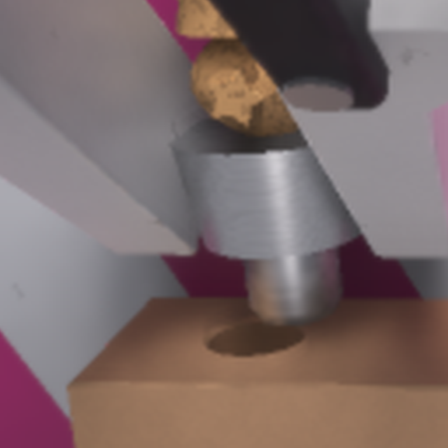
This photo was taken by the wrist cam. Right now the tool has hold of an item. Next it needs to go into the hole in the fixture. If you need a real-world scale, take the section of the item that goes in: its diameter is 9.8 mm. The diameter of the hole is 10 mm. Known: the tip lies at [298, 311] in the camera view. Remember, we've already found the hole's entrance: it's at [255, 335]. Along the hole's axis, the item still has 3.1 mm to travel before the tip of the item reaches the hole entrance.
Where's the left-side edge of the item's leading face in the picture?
[259, 316]

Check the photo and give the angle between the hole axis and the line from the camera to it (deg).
67

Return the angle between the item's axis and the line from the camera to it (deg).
69

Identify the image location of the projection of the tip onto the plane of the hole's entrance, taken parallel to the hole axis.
[300, 337]

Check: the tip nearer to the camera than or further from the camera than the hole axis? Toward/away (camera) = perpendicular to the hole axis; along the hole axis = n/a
nearer

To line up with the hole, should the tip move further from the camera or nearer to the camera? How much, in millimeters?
2 mm further

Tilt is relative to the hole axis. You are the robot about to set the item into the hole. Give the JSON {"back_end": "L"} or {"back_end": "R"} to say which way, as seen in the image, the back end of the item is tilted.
{"back_end": "L"}

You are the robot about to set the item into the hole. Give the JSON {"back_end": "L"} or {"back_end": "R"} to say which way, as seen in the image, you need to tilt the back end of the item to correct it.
{"back_end": "R"}

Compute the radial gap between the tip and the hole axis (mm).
5
